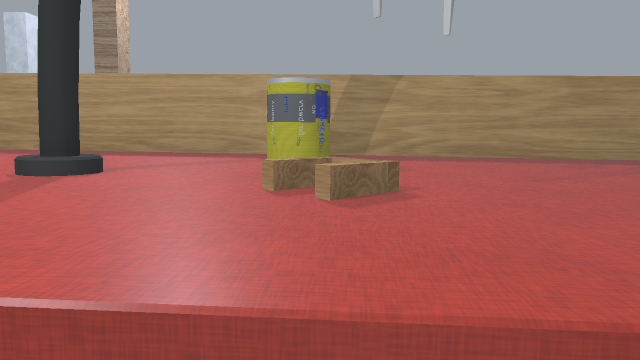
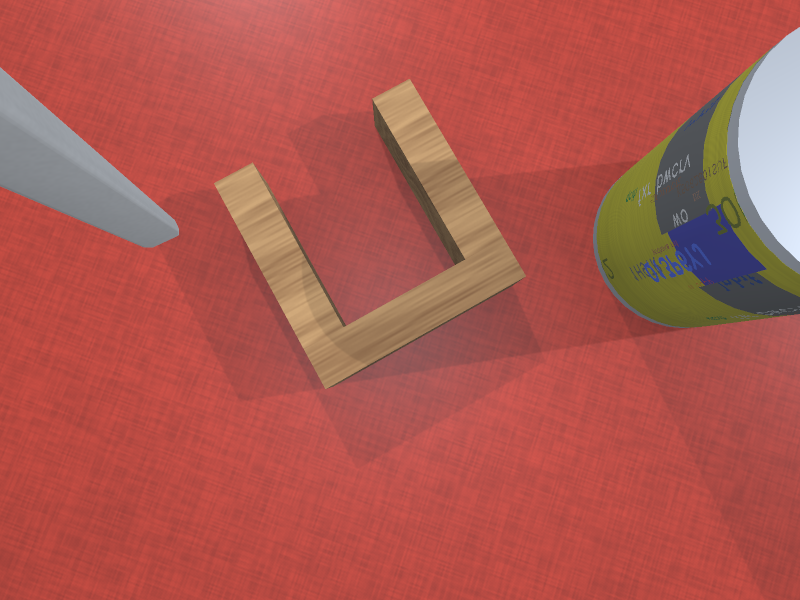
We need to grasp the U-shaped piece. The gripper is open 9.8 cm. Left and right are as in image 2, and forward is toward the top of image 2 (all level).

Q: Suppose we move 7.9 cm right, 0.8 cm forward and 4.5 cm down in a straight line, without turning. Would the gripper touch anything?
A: No.
